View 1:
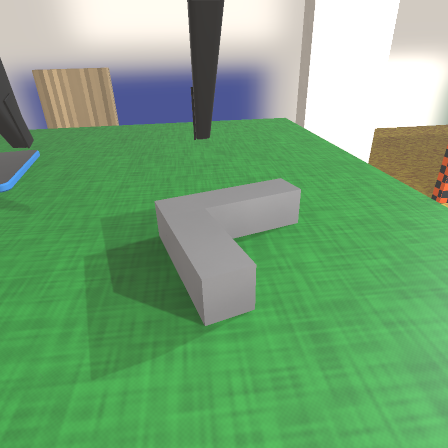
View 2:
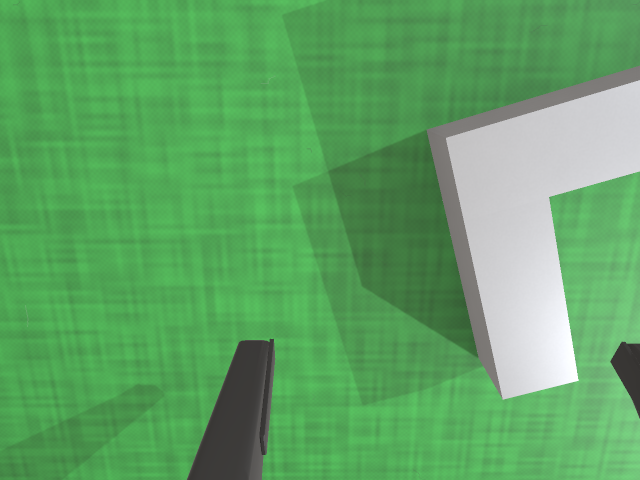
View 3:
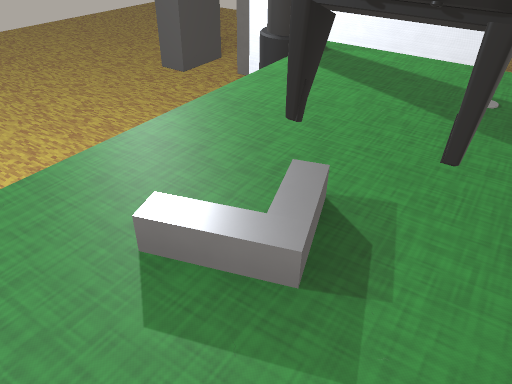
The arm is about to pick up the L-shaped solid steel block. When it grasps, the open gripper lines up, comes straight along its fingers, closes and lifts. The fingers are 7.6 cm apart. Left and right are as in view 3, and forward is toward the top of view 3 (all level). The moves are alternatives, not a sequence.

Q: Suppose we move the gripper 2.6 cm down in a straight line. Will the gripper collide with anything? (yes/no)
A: no

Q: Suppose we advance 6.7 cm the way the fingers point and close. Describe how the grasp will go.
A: A finger hits the L-shaped solid steel block on the way in.

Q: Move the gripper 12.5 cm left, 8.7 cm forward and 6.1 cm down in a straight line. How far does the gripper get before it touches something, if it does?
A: All the way

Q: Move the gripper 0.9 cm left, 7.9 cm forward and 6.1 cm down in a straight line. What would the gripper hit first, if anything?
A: Nothing
